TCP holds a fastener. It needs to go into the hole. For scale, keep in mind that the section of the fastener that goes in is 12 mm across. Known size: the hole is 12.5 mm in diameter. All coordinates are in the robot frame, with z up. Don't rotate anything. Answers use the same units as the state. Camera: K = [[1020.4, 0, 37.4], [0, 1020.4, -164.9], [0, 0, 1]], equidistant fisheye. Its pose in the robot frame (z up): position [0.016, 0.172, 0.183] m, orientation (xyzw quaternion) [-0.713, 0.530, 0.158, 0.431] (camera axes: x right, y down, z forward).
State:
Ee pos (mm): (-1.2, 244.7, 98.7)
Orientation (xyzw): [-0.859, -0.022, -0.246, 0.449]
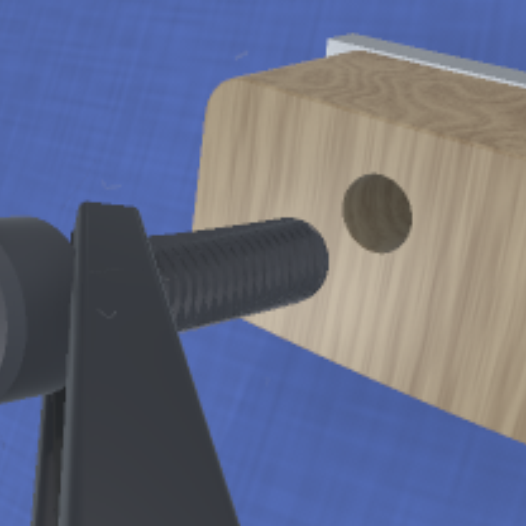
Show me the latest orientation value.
[-0.859, -0.022, -0.246, 0.449]
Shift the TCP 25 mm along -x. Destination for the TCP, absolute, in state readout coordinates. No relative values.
(-26.2, 244.7, 98.7)
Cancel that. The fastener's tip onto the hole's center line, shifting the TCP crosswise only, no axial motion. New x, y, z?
(0.1, 244.7, 99.3)
